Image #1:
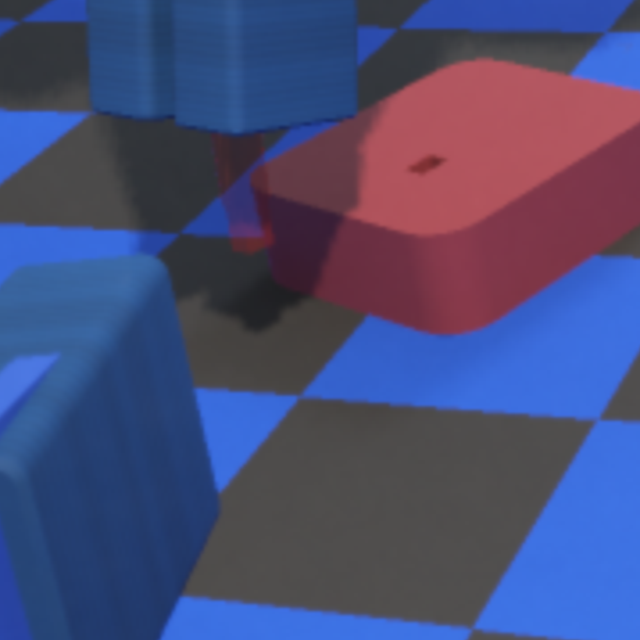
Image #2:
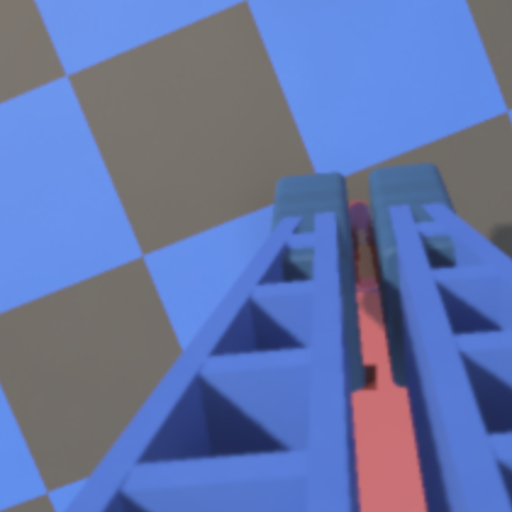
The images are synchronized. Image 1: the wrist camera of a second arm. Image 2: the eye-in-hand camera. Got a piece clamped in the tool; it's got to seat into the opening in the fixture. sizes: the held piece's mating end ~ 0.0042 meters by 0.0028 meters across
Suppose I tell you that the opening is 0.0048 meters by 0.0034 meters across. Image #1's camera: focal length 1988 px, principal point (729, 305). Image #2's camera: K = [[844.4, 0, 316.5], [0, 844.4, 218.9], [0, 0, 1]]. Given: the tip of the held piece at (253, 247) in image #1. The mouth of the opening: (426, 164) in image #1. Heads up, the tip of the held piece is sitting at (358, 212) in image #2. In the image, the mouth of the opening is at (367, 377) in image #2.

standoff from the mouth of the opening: 2.6 mm
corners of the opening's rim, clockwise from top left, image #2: (358, 365), (376, 365), (377, 390), (358, 390)
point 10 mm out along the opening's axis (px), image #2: (367, 395)
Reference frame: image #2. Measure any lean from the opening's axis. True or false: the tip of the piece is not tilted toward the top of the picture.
False
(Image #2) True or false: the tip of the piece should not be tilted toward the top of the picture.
True
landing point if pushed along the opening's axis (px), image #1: (257, 266)
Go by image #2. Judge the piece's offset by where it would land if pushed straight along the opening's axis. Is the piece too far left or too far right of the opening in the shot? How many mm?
Left, 1.8 mm
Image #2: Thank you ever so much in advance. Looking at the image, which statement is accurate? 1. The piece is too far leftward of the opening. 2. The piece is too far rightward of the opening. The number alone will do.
1
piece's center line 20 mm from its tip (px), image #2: (363, 242)
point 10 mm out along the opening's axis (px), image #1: (413, 94)
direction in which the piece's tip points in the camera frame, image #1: [0.05, 0.93, 0.37]
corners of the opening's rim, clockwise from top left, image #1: (404, 168), (429, 154), (447, 159), (422, 173)
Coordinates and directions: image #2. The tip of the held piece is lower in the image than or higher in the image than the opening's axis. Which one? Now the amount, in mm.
30.8 mm higher
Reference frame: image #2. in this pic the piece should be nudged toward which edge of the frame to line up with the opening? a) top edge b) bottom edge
b
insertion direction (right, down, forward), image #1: [0.09, 0.87, 0.49]
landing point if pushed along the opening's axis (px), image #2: (358, 211)
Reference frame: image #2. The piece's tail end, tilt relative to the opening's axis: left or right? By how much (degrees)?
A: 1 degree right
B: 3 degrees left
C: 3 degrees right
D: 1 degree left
C
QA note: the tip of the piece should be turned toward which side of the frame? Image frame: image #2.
Right
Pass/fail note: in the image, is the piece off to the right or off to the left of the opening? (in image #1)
Off to the left
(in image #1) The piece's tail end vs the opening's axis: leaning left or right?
right
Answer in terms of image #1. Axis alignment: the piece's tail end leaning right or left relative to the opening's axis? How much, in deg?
4 degrees right
